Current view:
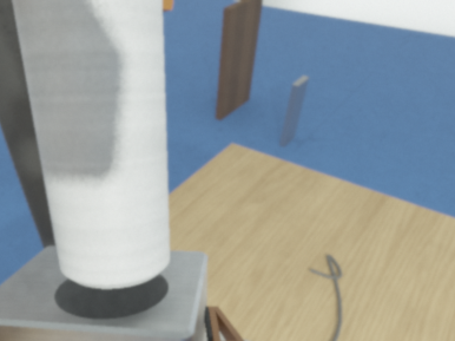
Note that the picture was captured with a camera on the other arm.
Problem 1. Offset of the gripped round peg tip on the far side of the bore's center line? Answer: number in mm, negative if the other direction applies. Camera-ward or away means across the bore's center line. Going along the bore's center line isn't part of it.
0.0
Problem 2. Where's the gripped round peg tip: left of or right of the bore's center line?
Right
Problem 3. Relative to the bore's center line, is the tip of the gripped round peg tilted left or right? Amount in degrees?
0°
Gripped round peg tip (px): (116, 266)
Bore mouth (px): (112, 288)
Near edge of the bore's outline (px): (115, 318)
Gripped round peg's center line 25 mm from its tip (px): (106, 171)
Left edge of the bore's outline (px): (54, 294)
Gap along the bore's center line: 6.4 mm
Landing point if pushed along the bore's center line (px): (118, 287)
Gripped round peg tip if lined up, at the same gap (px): (110, 267)
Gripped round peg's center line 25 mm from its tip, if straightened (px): (106, 171)
